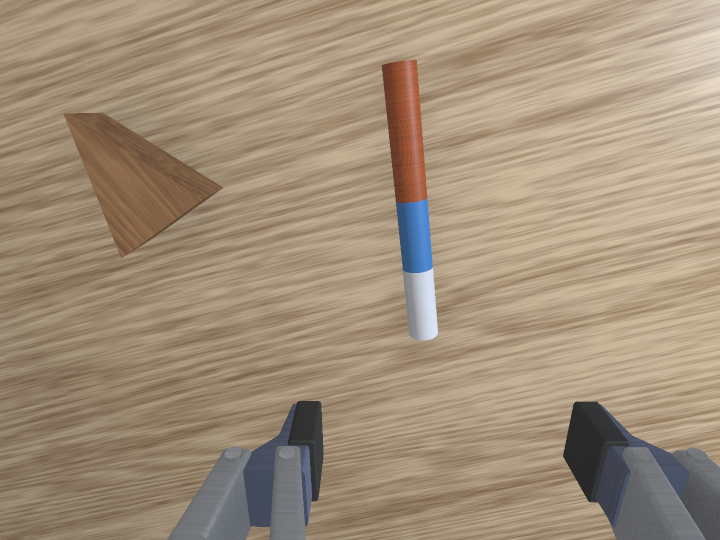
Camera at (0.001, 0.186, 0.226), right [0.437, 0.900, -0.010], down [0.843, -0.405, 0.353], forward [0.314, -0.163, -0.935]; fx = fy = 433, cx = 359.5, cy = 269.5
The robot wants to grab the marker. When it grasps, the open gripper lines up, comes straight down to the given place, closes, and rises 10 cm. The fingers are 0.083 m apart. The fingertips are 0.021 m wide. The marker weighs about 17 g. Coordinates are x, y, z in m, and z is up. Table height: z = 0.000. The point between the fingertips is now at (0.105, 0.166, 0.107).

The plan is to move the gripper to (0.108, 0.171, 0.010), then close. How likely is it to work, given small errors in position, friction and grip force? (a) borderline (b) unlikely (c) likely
a

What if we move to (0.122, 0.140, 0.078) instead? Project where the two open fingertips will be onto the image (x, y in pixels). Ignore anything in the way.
(293, 431) and (488, 432)

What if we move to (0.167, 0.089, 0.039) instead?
(262, 471) and (410, 472)

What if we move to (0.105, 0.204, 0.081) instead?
(416, 347) and (634, 347)

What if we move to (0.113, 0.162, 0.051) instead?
(333, 363) and (510, 363)

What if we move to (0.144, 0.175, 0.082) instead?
(389, 447) and (588, 448)

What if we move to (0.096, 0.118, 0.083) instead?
(212, 412) and (417, 413)
